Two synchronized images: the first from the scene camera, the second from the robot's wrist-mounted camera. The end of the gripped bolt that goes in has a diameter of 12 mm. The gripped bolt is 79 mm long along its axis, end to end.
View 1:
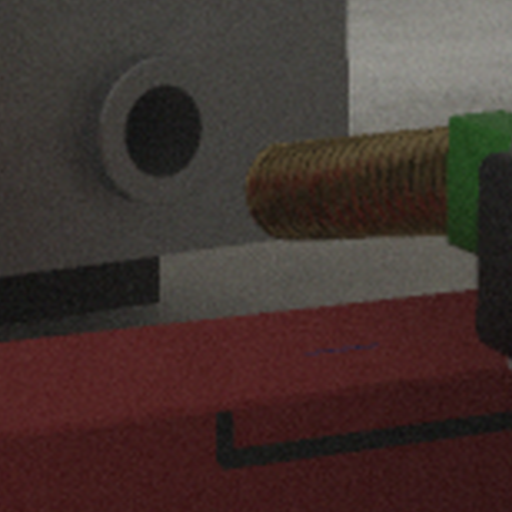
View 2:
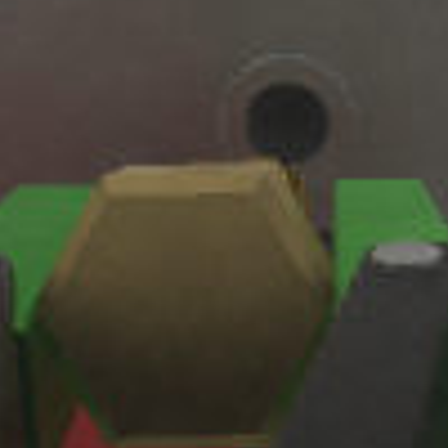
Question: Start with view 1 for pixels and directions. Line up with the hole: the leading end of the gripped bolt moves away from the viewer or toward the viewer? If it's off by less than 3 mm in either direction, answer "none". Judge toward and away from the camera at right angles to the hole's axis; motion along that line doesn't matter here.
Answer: none
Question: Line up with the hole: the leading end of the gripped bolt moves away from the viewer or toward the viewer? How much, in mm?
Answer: 0.7 mm away
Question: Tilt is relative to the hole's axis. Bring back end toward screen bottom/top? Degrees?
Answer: Toward screen bottom, 11°
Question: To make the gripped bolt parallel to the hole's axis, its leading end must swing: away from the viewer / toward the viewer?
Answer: toward
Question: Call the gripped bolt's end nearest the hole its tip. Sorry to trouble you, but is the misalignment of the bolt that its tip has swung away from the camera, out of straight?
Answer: Yes
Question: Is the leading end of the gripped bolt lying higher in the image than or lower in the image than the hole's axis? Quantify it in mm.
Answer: 3.8 mm lower
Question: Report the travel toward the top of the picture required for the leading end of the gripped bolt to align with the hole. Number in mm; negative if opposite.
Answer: 3.8
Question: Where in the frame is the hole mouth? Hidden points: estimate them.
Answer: [163, 131]
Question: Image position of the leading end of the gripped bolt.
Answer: [282, 192]
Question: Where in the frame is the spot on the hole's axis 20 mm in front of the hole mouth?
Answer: [253, 152]
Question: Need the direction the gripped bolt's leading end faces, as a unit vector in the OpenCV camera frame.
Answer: [-0.45, 0.21, 0.87]
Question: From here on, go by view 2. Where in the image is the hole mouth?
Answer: [287, 124]
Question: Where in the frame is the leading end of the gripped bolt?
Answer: [264, 204]
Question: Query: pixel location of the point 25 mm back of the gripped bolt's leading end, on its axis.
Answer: [248, 226]
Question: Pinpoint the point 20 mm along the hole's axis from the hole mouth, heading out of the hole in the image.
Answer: [280, 159]
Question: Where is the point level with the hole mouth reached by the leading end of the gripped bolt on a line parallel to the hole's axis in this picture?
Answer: [275, 147]
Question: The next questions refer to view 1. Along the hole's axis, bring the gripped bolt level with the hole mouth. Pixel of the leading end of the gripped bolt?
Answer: [152, 158]
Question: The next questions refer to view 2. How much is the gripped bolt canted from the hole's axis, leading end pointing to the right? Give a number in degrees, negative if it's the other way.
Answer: 0
